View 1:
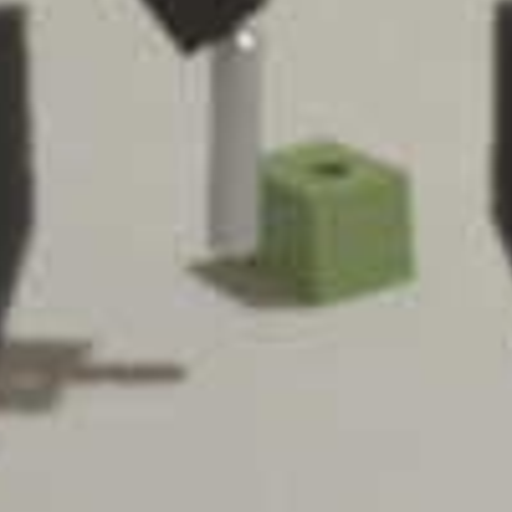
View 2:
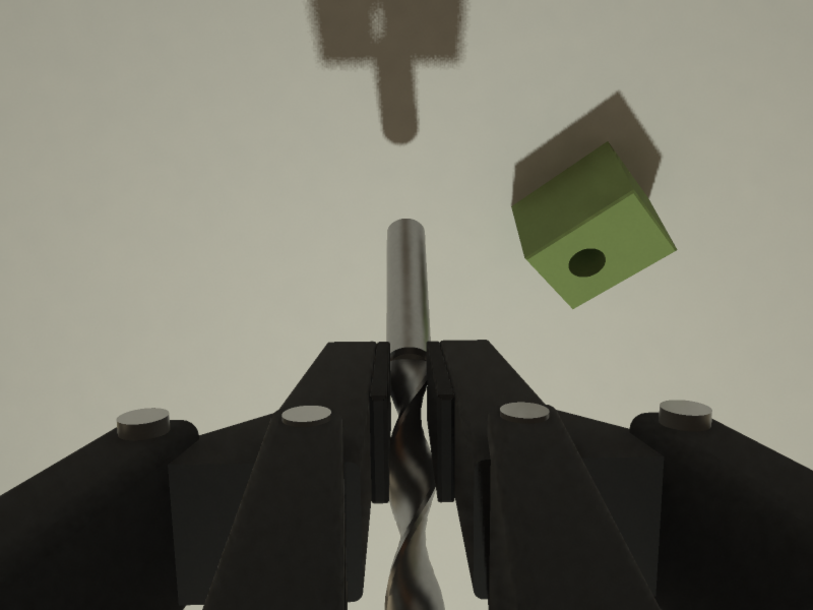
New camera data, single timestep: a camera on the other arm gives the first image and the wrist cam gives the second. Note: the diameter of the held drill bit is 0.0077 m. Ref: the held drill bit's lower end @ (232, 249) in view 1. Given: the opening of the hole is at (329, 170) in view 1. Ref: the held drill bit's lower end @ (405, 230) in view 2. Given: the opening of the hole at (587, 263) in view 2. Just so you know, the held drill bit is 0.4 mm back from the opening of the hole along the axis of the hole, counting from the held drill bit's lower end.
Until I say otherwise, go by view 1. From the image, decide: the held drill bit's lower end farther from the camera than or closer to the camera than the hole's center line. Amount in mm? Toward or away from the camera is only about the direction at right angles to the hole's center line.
36.7 mm closer
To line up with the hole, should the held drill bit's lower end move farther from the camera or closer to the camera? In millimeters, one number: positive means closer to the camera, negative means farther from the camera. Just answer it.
-36.7
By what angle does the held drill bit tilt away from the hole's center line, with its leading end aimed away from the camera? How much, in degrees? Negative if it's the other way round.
1
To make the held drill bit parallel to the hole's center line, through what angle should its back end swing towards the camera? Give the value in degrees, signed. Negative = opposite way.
-1
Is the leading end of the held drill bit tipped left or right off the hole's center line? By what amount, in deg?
5 degrees left
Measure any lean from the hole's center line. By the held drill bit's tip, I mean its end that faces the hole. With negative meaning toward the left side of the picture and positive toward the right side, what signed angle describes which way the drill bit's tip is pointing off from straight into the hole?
-5°
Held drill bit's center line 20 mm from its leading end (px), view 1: (235, 124)
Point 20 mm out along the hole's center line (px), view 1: (322, 57)
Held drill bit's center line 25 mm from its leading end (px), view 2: (408, 322)
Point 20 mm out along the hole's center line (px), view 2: (611, 327)
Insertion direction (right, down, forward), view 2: [-0.02, -0.67, 0.74]
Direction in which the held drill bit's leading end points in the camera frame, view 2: [-0.02, -0.73, 0.68]
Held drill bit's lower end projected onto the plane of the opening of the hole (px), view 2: (405, 229)
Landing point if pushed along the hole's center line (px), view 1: (232, 252)
